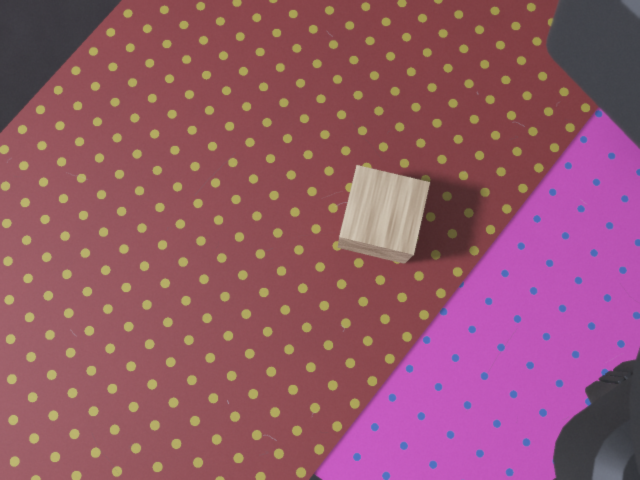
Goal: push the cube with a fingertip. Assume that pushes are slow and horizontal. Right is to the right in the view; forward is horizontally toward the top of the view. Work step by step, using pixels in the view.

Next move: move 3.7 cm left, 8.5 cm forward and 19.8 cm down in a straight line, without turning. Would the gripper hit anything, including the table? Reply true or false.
Path of the gripper's tip: (613, 388) to (411, 231)
Height above the table: 20.2 cm to 0.4 cm
After 17.9 cm, a finger hits the cube at (415, 247).
Answer: true
